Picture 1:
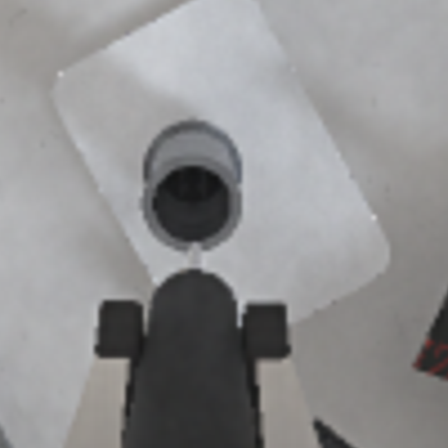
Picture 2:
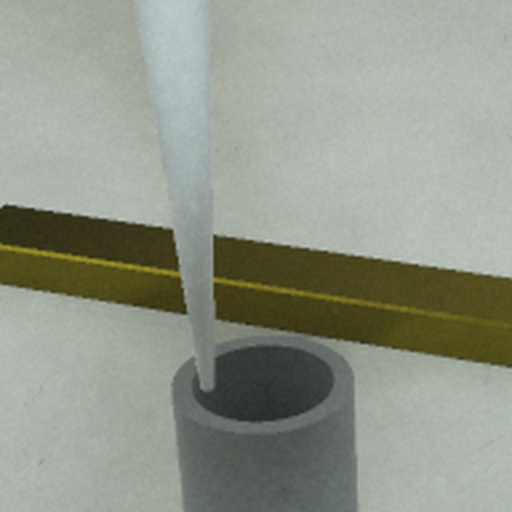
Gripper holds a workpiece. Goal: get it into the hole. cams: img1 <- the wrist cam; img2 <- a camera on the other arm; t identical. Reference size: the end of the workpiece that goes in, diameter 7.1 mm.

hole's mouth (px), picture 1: (192, 204)
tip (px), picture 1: (195, 245)
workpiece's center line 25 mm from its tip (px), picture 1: (194, 278)
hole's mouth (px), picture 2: (262, 382)
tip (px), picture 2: (207, 387)
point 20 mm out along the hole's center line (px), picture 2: (251, 204)
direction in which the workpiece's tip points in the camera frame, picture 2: [0.03, 0.86, 0.52]
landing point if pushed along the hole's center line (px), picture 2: (210, 412)
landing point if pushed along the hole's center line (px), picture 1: (195, 242)
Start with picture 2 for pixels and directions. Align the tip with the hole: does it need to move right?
yes
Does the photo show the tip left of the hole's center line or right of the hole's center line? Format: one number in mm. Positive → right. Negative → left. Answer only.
-5.5
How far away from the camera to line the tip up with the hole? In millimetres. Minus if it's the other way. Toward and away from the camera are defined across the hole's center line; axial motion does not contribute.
4.8
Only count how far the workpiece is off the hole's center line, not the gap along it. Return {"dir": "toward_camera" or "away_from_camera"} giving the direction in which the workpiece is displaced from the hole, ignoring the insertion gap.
{"dir": "toward_camera"}
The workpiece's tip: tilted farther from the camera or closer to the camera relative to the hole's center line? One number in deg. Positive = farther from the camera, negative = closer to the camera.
0
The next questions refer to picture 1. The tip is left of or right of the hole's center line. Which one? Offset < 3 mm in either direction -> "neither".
neither
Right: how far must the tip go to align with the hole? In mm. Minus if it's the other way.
-0.6
